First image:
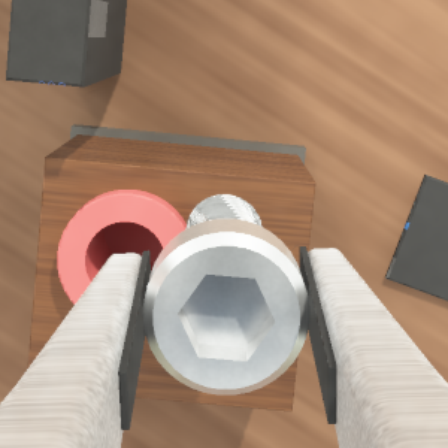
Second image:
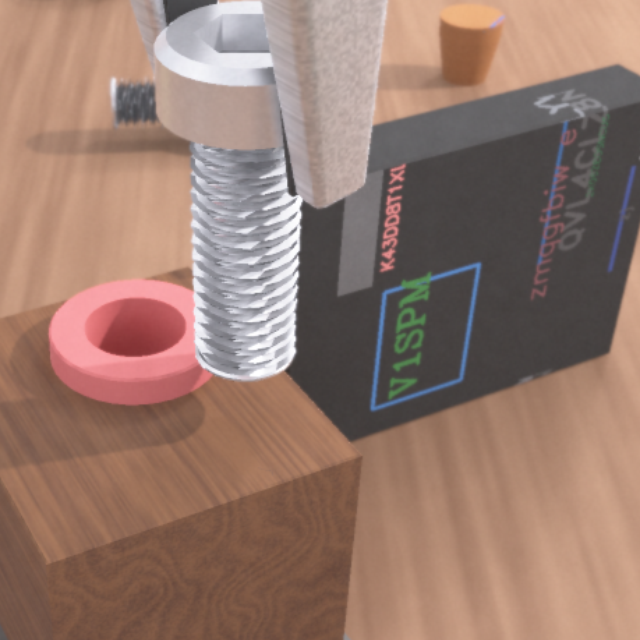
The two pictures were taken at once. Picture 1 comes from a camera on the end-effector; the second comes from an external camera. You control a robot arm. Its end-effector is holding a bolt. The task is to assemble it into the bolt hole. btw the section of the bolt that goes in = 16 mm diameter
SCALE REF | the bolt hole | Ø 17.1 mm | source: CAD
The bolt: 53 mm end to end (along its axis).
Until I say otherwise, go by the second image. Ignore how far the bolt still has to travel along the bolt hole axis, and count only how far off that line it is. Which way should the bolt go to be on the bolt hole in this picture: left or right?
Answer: left
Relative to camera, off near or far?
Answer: Near
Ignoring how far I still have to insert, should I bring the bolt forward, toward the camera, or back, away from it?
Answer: I should bring it back.
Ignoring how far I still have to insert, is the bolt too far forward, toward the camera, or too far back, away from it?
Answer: It's too far forward.
